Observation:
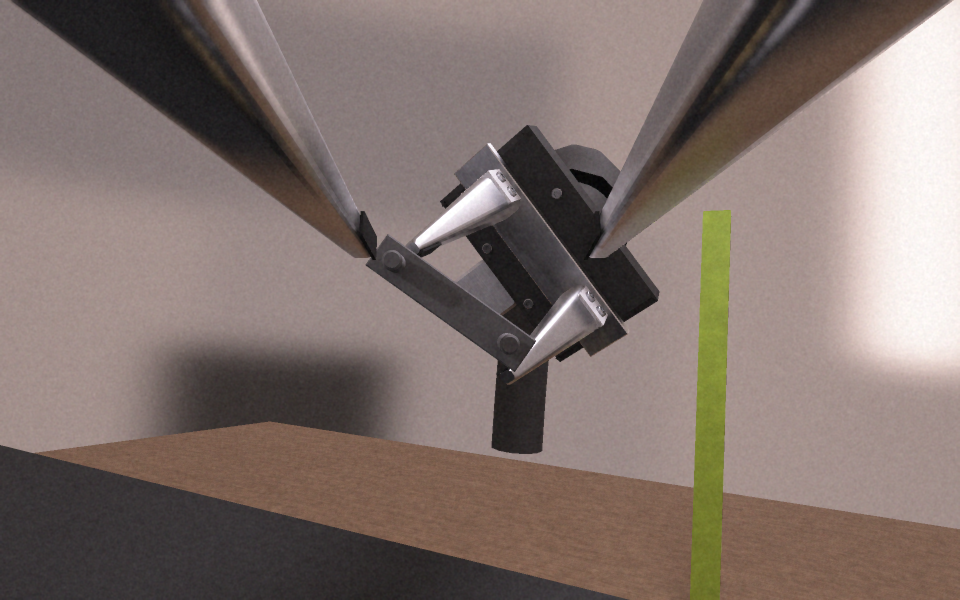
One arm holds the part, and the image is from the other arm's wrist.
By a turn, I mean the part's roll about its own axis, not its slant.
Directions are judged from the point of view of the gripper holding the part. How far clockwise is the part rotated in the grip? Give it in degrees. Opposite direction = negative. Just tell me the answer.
+18
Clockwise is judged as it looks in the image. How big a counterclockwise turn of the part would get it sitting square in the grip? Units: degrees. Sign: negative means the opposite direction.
-18
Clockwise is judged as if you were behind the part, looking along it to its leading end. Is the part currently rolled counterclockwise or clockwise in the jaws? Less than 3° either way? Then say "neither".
clockwise
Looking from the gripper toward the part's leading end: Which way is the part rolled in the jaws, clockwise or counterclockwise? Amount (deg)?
18° clockwise
